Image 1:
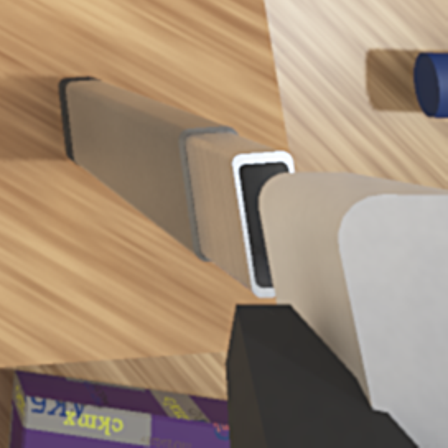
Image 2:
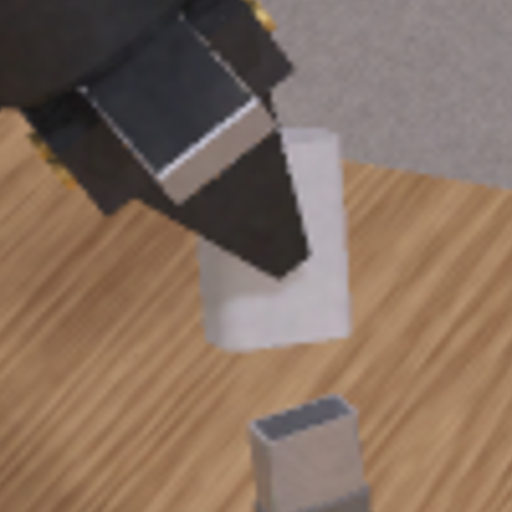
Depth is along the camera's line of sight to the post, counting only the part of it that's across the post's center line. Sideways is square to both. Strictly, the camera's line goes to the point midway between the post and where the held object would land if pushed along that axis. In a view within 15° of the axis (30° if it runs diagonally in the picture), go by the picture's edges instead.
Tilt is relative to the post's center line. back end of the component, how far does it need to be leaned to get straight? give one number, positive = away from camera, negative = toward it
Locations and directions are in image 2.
-19°
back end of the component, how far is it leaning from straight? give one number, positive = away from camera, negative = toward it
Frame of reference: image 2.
+19°
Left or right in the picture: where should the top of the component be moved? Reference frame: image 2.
Left
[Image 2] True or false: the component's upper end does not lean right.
false
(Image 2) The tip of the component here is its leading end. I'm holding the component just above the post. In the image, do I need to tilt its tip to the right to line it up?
Yes
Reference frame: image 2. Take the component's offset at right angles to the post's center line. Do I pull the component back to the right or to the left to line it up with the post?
right
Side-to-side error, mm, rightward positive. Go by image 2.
-2.2 mm
